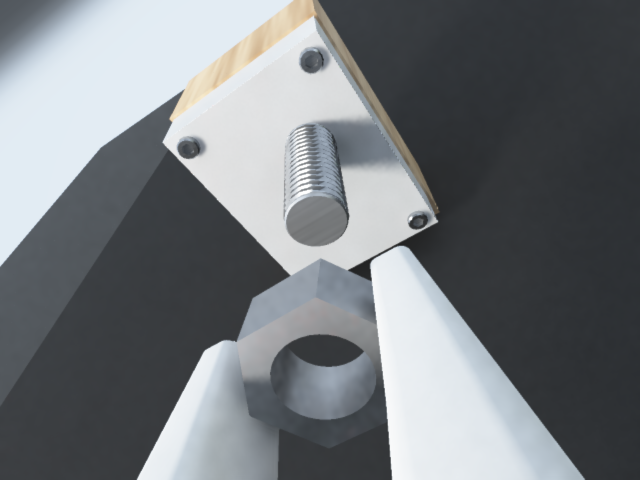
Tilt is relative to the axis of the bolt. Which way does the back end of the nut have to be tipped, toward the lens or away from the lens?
Away from the lens
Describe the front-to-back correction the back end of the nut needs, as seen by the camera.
Leaning away from the camera
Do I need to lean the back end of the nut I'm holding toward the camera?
No.
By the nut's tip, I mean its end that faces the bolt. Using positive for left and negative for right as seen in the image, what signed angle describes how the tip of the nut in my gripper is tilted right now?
-5°
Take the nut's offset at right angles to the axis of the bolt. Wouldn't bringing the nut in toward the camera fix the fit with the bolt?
Yes
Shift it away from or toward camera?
Toward
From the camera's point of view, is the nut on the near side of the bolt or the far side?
The far side.
